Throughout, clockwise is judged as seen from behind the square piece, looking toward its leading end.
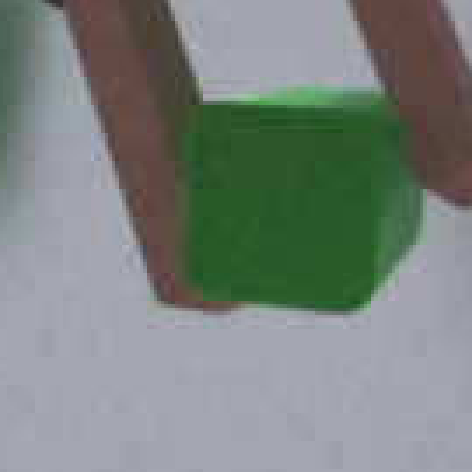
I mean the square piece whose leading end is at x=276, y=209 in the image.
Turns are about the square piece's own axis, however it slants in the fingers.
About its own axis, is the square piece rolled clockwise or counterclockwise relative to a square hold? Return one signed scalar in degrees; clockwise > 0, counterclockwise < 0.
-29.2
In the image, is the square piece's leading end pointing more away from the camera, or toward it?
toward
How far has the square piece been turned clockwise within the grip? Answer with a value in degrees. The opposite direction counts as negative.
-29.2
